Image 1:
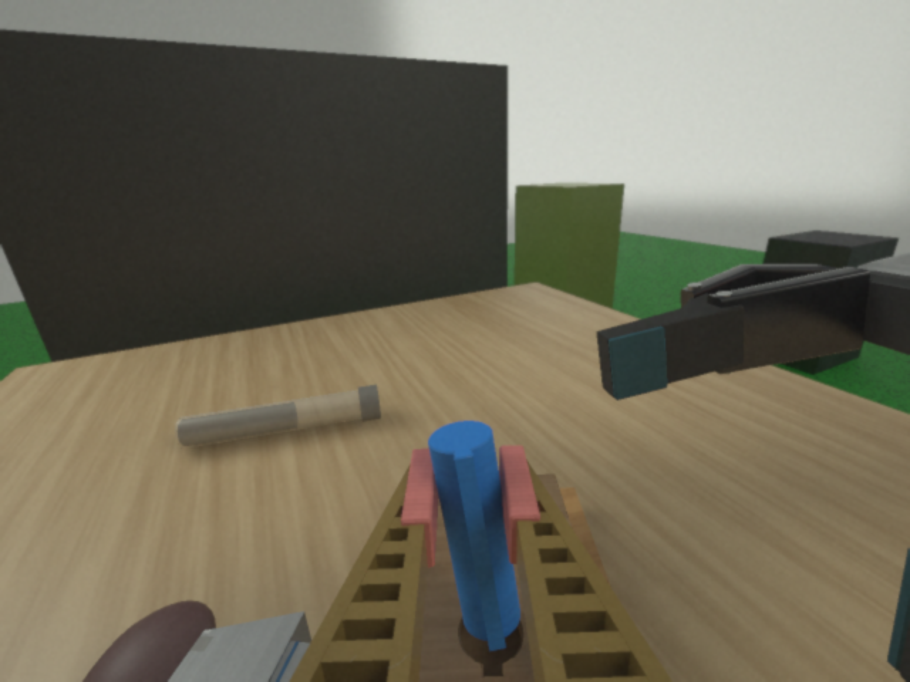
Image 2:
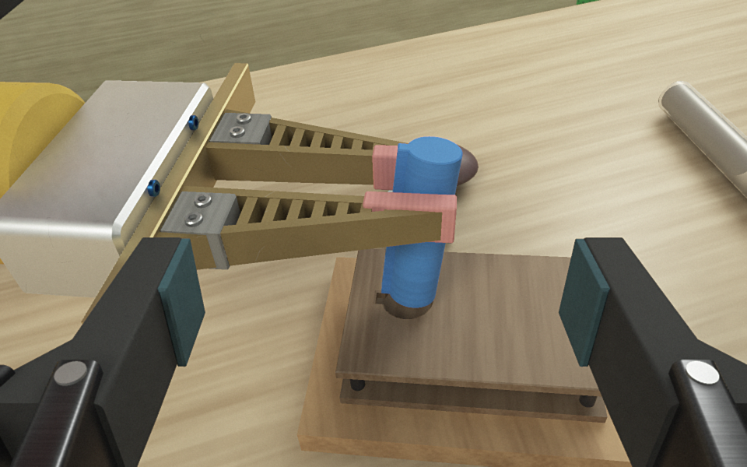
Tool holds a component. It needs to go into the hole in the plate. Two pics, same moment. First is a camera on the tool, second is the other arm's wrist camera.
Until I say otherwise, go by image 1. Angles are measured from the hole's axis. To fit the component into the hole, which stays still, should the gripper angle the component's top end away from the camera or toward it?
Angle the top end 6 degrees toward the camera.
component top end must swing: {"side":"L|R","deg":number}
{"side":"R","deg":7}
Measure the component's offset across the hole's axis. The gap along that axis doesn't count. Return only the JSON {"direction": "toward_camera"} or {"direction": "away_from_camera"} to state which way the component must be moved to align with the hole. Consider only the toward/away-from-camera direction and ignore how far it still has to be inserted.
{"direction": "toward_camera"}
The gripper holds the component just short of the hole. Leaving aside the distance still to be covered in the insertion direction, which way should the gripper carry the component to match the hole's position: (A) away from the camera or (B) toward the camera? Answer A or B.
B
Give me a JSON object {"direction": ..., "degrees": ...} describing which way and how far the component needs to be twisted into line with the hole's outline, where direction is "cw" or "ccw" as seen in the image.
{"direction": "cw", "degrees": 5}
